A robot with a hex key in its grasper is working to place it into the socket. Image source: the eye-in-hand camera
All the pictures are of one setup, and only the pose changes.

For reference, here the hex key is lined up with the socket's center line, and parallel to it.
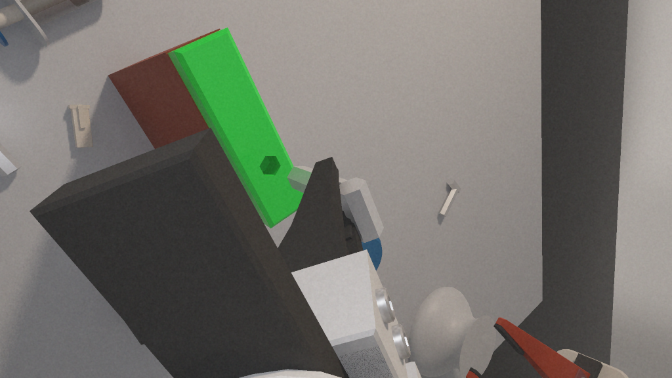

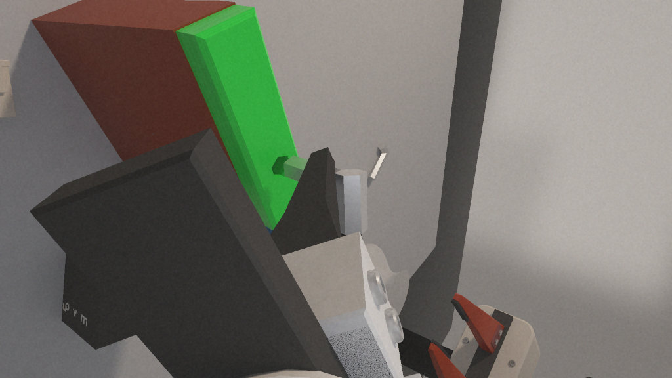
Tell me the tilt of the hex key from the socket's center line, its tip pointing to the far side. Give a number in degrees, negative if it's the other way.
18
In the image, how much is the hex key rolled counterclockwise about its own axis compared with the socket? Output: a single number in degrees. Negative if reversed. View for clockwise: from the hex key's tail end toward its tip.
-23
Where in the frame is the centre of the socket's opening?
[281, 166]
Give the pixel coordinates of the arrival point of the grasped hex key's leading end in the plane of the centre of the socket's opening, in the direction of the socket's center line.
[281, 162]
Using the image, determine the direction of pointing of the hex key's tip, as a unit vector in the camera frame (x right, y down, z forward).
[-0.54, -0.20, 0.82]

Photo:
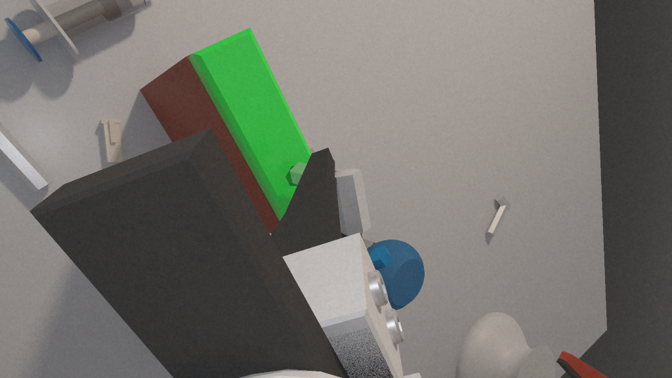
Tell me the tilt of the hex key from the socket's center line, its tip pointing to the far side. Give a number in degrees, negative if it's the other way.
1
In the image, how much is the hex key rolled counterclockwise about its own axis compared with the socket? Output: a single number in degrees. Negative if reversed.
-15
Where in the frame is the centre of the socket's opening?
[297, 176]
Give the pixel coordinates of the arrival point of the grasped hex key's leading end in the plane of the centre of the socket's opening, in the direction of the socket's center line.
[295, 171]
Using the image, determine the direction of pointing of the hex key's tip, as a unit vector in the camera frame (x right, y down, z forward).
[-0.45, -0.15, 0.88]

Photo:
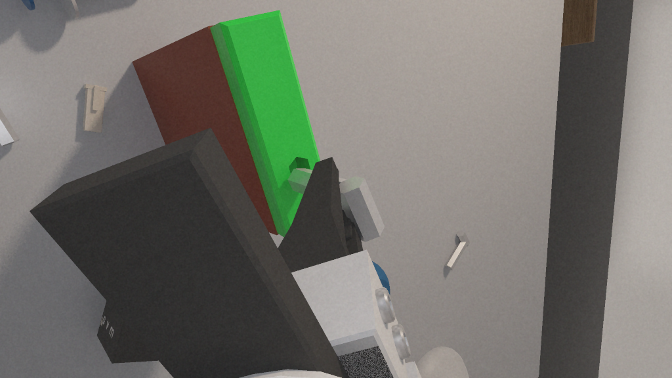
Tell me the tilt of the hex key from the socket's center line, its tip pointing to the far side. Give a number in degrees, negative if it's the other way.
0
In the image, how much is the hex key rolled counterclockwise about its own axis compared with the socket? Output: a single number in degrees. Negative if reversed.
10
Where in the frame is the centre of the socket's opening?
[299, 168]
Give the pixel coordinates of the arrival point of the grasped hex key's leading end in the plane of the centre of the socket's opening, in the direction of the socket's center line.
[296, 178]
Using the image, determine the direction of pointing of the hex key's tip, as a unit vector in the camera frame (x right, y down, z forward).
[-0.53, -0.17, 0.83]
